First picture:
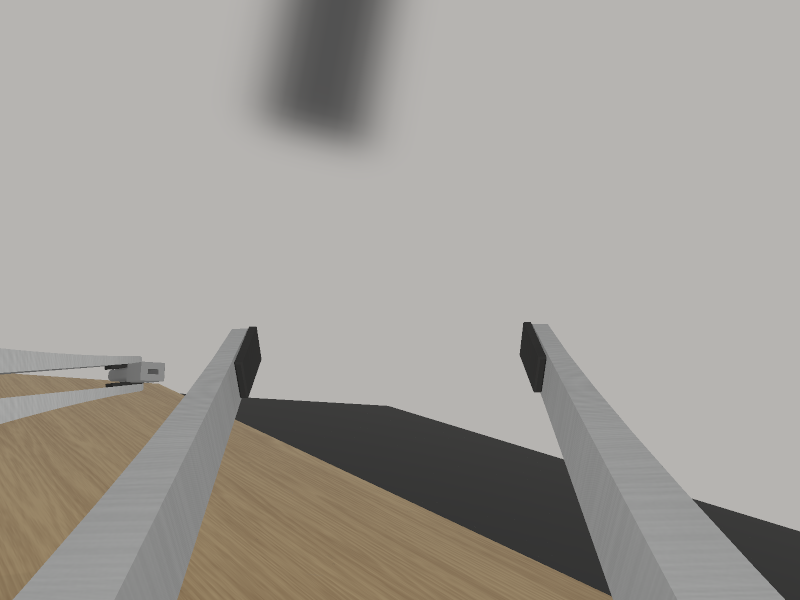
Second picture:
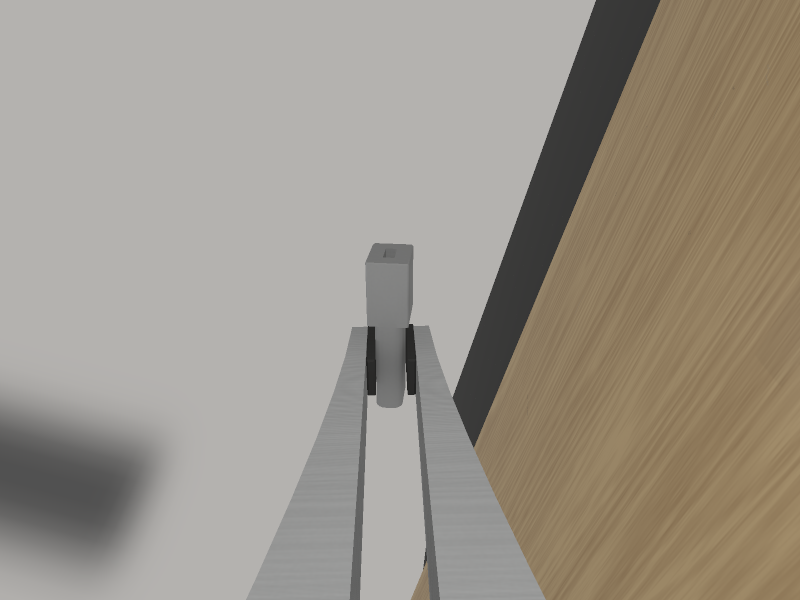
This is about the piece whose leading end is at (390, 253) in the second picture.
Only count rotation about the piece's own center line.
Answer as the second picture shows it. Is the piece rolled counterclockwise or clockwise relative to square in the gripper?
clockwise

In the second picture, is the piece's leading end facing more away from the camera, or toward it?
toward
